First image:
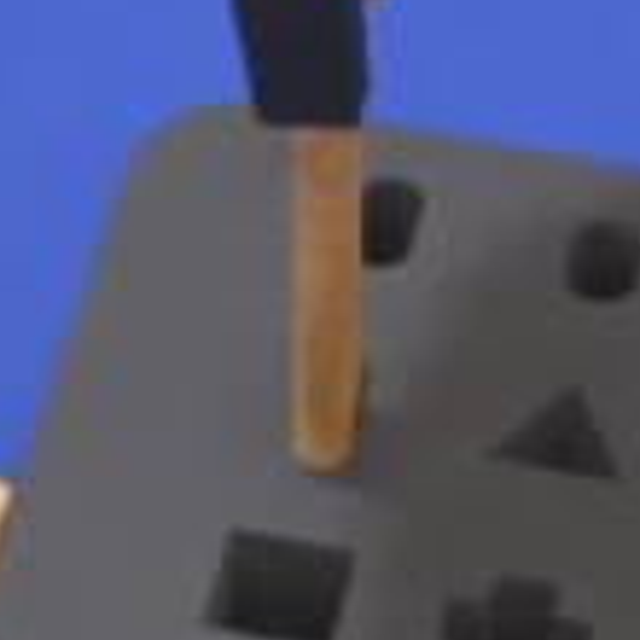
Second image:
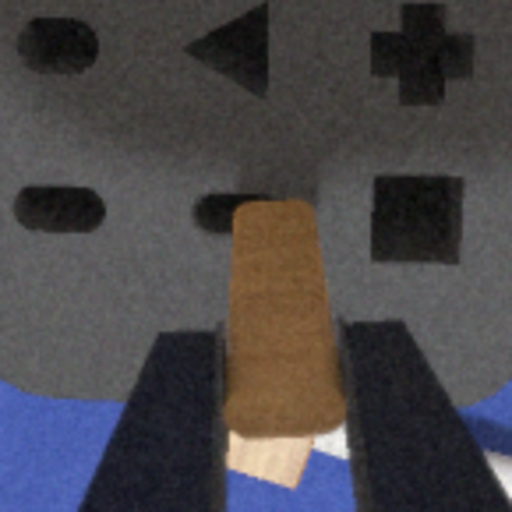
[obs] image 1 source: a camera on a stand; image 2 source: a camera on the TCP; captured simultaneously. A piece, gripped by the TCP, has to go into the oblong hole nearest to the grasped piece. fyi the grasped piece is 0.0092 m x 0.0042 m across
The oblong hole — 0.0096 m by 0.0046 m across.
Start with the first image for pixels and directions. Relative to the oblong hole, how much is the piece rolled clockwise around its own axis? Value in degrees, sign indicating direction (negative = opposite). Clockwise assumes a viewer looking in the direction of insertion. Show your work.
Across its tip, its midline runs from (300, 419) to (351, 425)
Matched to the oblong hole, that would run from (300, 418) to (351, 427)
So it's rolled about 4° counterclockwise
=> -4

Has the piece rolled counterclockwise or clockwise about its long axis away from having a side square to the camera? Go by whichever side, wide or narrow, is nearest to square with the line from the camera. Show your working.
Across its tip, its midline runs from (300, 419) to (351, 425)
Square to the camera, that would run from (299, 422) to (352, 422)
So it's rolled about 8° clockwise
=> Clockwise

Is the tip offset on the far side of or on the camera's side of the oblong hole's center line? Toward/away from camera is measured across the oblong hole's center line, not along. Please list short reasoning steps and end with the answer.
The first image: tip at (325, 422), oblong hole at (335, 398)
The second image: tip at (274, 219), oblong hole at (236, 215)
Let g be the gap along the axis, d the offset away from the first image's camera, and s the offset to the right in the first image
s ≈ -0.6 mm
In the first image it looks -2.0 mm out along the axis: 0.66 g + 0.75 d = -2.0
In the second image it looks 4.2 mm across the axis (right is positive): -0.9 d - 0.44 s = 4.2
Solving: g = 1.9 mm, d = -4.4 mm
=> Camera's side

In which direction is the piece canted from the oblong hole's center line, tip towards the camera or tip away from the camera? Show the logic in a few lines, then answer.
If it were straight, the piece would be seen about 41° from end-on
It's seen about 38° from end-on
Its rear end leans 41 - 38 = 3° towards the camera, so its tip points away from the camera
=> Away
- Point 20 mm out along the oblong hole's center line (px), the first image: (345, 228)
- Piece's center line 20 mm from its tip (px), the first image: (327, 262)
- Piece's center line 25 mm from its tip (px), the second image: (278, 287)
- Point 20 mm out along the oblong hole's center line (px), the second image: (221, 262)
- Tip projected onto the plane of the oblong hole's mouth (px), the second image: (275, 215)
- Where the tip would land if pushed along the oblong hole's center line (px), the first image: (324, 438)

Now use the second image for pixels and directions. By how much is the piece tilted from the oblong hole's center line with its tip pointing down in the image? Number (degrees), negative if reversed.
-1
